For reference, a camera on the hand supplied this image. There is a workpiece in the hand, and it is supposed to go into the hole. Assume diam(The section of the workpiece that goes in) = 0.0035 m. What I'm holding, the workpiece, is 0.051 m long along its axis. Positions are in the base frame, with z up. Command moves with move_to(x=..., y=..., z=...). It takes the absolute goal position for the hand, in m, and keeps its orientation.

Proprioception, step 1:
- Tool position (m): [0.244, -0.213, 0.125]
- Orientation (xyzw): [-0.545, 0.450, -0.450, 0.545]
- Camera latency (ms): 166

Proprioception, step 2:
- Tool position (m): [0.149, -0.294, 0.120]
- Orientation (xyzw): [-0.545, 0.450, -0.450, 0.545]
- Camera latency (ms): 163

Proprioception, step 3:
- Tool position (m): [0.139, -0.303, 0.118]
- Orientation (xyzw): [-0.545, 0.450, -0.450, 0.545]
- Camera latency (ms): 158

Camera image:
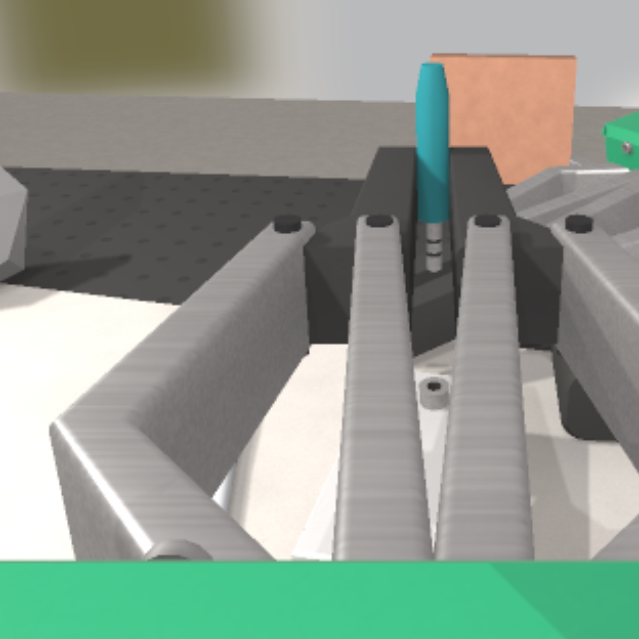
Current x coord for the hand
0.139 m

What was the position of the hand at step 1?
[0.244, -0.213, 0.125]

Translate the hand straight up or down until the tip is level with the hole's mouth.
move_to(x=0.139, y=-0.303, z=0.084)
